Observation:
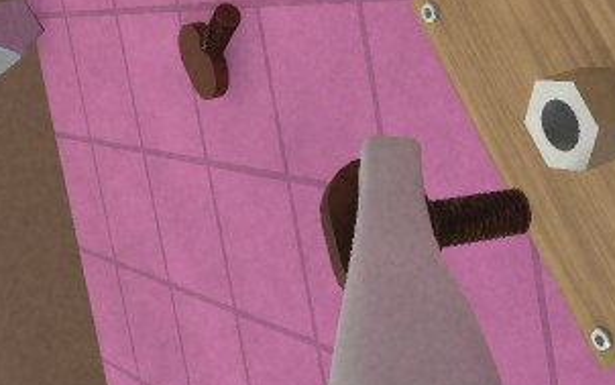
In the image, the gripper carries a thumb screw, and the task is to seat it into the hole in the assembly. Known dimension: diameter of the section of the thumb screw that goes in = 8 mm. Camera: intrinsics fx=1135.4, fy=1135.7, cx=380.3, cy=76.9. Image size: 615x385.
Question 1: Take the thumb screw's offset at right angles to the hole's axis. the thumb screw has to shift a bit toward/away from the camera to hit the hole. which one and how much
toward, 7 mm

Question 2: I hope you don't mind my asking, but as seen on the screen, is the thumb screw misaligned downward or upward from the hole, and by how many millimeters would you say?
Downward, 11 mm

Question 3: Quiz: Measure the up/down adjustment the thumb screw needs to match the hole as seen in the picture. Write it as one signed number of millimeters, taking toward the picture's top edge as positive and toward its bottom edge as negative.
+11 mm

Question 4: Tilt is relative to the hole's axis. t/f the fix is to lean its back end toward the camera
true

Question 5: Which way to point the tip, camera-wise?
Away from the camera.

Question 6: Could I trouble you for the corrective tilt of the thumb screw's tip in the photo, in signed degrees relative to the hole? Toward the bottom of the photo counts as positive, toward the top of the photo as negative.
-10°
